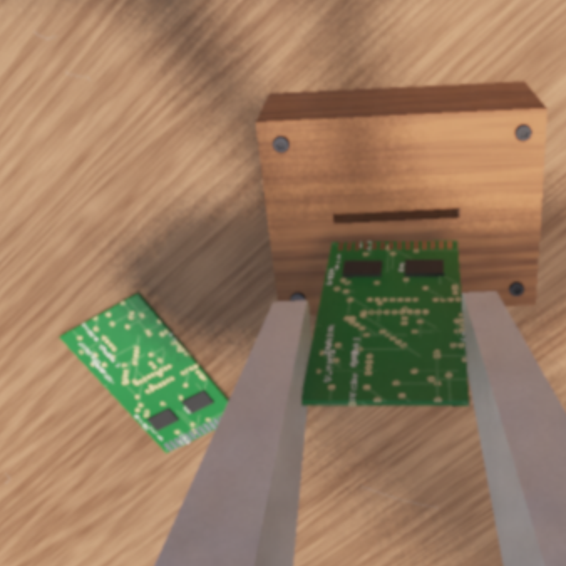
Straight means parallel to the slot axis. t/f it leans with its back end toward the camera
false
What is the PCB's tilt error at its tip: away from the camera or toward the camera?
The tip is off by 6° toward the camera.
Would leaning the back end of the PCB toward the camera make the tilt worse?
No
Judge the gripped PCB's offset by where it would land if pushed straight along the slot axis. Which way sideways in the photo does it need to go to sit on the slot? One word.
right
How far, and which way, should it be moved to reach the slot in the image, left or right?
1.1 mm right
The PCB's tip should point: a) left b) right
a
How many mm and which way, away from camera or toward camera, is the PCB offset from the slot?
3.5 mm away from the camera.
